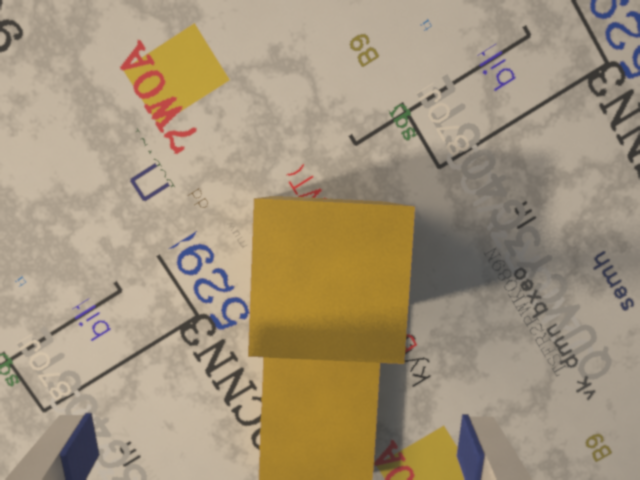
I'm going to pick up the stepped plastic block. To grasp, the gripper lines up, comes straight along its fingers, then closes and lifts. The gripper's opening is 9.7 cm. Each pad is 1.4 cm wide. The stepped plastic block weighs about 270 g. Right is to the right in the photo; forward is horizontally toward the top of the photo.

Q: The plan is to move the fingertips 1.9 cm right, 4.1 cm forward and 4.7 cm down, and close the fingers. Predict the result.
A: It's held firmly, and lifts cleanly.
